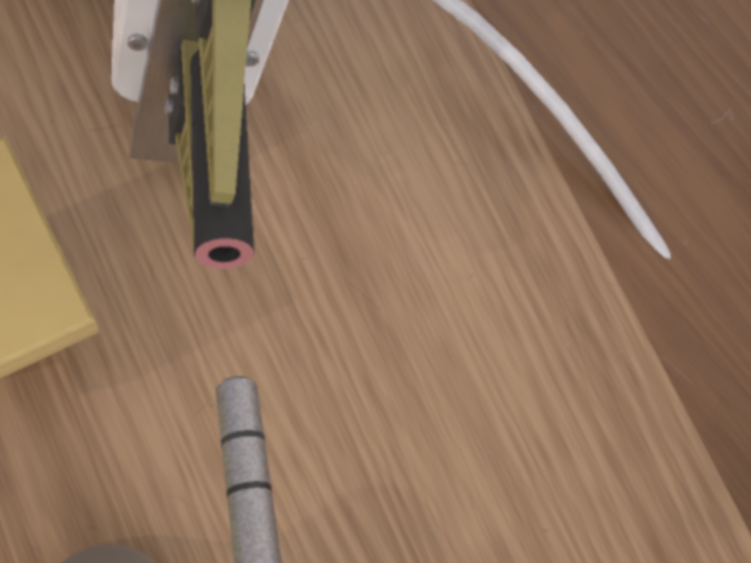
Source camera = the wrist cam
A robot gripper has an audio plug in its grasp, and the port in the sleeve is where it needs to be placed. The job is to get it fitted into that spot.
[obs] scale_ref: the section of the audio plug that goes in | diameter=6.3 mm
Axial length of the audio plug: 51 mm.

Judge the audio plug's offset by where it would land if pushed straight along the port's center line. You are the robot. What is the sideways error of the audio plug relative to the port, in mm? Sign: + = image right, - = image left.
+1.0 mm
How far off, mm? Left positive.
-1.0 mm
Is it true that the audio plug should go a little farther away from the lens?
Yes
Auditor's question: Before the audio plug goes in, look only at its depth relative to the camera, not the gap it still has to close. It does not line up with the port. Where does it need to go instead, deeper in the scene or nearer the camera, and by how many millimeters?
Deeper in the scene, 29.5 mm
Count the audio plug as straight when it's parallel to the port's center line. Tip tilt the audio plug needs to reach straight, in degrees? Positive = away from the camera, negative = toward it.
-4°
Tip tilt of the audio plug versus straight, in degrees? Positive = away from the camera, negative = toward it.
+4°
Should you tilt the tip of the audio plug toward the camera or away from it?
toward
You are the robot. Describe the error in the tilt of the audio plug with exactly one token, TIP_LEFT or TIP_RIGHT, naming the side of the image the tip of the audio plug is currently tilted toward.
TIP_LEFT
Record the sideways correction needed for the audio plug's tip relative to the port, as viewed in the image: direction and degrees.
Right, 4°
